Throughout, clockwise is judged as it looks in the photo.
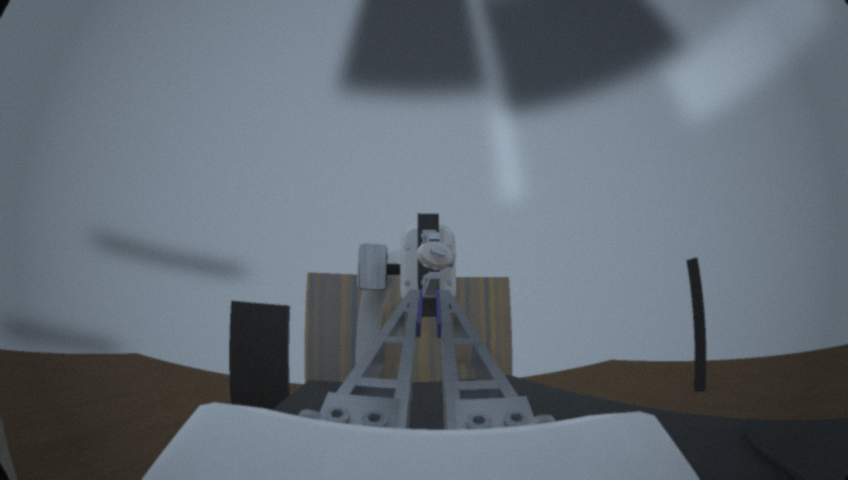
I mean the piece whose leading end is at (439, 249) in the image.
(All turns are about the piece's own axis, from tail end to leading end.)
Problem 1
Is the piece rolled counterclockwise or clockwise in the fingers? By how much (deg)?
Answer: 19° clockwise
